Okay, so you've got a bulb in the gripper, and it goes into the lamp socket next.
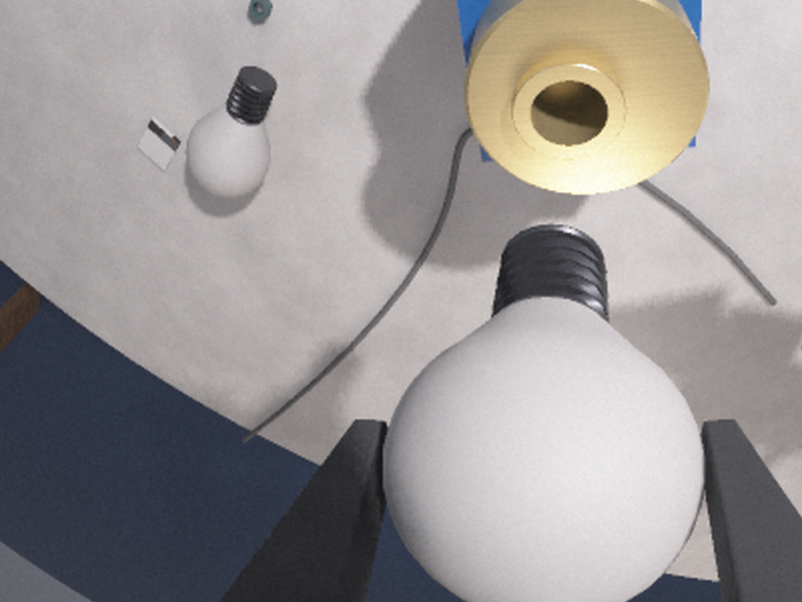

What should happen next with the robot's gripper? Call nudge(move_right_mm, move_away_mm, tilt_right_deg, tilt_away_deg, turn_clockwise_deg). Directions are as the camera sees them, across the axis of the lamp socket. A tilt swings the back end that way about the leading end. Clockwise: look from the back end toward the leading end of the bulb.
nudge(6.3, 9.2, 2, 7, 0)
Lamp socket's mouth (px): [569, 114]
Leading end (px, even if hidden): [553, 262]
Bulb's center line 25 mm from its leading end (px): [549, 337]
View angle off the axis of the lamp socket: 34°
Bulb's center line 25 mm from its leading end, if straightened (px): [555, 345]
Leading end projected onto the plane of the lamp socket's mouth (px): [550, 92]
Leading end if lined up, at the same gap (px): [579, 286]
